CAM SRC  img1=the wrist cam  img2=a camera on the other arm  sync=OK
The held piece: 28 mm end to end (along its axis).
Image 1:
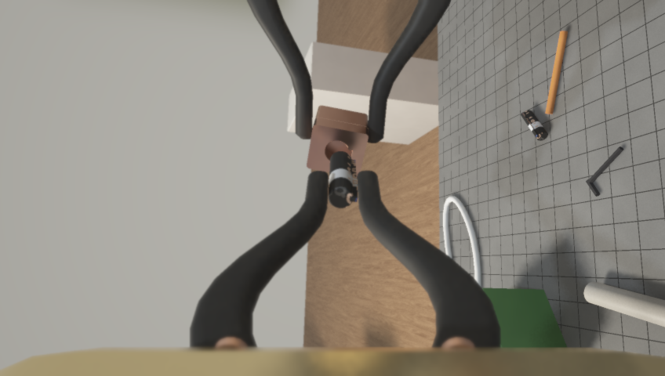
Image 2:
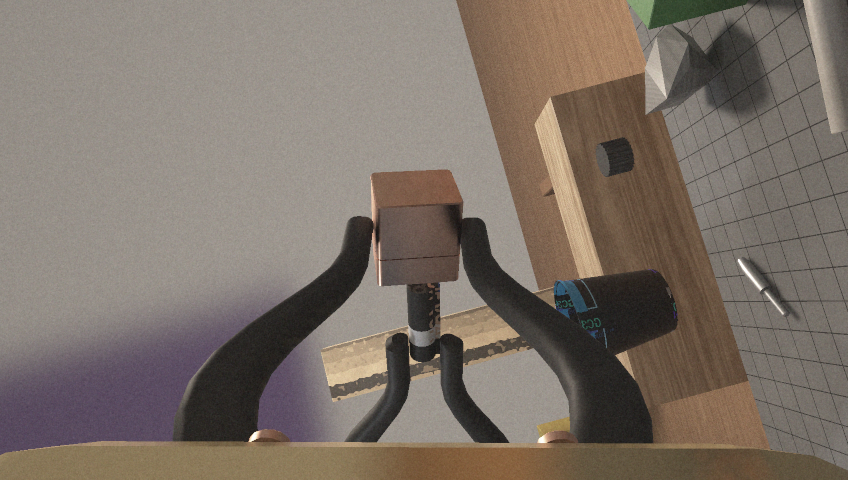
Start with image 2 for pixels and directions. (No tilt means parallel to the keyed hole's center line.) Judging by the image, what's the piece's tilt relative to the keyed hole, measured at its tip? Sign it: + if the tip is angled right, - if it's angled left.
-2.5°
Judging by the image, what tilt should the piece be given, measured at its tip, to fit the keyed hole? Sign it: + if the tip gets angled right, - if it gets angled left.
2.5°
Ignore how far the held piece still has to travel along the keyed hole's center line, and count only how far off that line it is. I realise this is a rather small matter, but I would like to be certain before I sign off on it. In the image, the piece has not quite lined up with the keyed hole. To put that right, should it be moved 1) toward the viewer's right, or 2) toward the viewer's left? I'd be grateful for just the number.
2
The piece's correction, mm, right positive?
-2.0 mm
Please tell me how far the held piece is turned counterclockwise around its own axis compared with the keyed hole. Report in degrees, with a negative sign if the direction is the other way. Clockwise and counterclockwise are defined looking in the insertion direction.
3.6
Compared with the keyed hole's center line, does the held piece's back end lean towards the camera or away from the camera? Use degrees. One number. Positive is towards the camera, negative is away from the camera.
-0.9
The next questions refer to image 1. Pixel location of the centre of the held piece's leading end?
[340, 160]
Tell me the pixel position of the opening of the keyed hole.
[336, 151]
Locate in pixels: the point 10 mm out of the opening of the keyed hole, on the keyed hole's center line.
[335, 162]
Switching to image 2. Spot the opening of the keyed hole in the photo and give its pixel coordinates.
[414, 262]
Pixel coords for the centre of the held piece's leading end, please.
[420, 283]
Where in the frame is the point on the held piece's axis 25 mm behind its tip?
[422, 346]
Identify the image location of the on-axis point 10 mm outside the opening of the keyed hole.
[413, 291]
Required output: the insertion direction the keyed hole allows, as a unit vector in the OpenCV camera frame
[0.02, -0.84, -0.54]
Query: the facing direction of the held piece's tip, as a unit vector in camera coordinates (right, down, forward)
[-0.02, -0.83, -0.56]
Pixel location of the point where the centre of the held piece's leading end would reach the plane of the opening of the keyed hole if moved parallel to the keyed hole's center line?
[421, 262]
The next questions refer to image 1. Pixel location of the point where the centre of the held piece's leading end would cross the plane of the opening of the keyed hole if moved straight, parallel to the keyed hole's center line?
[341, 152]
